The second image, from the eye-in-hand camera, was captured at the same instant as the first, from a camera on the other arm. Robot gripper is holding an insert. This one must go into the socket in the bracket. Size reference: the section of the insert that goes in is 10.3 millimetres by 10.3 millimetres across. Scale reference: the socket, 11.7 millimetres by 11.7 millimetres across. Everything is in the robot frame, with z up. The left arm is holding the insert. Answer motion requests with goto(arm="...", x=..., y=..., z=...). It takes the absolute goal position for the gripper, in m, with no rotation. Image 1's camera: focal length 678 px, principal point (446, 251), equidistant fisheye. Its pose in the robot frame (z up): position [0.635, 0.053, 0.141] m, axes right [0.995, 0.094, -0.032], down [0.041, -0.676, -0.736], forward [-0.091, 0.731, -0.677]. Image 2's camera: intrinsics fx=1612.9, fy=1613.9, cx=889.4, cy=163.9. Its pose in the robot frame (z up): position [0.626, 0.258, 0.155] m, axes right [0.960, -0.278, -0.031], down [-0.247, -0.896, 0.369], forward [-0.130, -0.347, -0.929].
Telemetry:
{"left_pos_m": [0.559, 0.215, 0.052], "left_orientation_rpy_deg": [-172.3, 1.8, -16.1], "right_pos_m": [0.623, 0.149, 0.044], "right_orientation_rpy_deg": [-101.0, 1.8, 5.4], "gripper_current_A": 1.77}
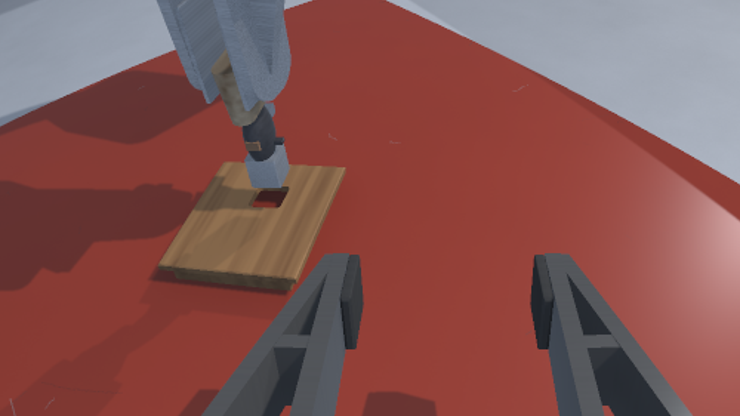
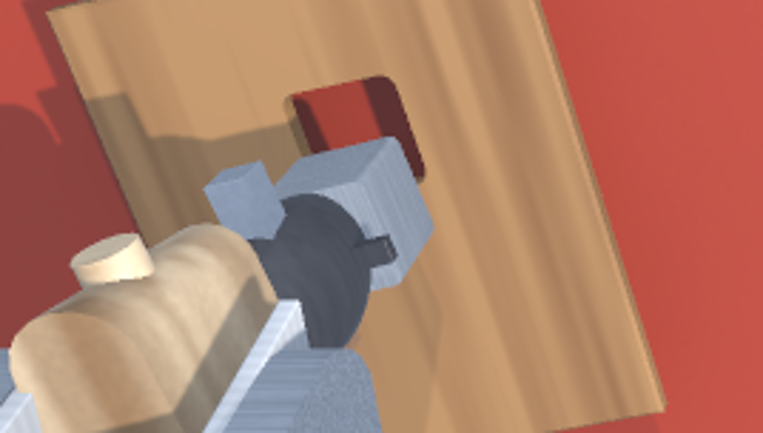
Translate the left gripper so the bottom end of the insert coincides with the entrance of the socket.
goto(arm="left", x=0.555, y=0.218, z=0.042)
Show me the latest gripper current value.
1.77 A
